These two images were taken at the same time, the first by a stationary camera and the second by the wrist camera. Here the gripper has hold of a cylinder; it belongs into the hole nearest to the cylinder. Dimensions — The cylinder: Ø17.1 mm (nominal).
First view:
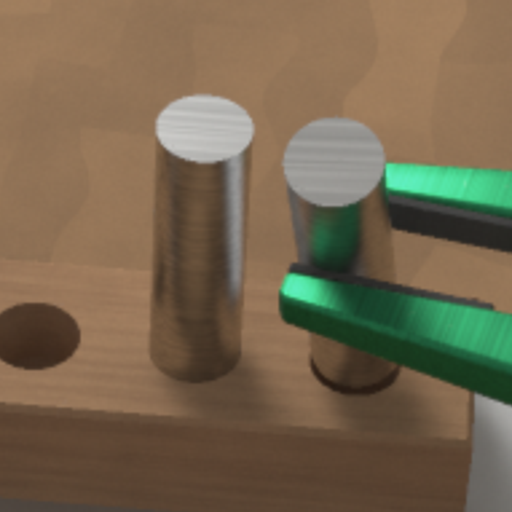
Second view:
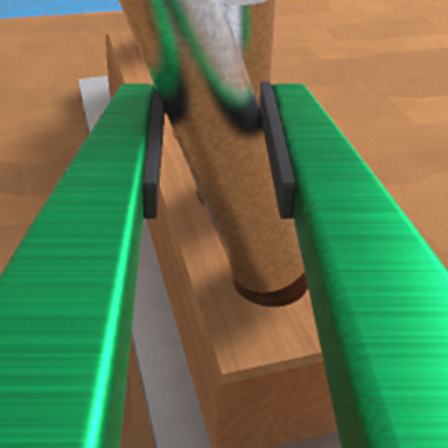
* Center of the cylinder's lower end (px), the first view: [356, 345]
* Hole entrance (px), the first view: [355, 361]
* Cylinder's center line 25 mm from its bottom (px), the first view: [349, 285]
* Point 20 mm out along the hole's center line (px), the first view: [362, 287]
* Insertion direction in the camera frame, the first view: [-0.05, 0.71, 0.70]
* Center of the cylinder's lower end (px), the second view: [270, 261]
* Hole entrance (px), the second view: [269, 276]
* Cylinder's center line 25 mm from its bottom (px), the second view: [237, 173]
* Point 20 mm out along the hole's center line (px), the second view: [275, 206]
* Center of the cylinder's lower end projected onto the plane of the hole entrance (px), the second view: [269, 276]
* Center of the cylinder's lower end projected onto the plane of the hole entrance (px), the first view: [355, 361]
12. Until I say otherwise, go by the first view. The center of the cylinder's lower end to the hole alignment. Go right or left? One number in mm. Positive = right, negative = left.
0
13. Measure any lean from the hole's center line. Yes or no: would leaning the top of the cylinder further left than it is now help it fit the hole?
no
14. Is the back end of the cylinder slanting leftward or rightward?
It slants leftward.
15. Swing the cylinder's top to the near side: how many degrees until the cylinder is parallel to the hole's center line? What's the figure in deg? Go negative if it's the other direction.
-18
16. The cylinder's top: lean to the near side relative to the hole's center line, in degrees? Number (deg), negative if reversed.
+18
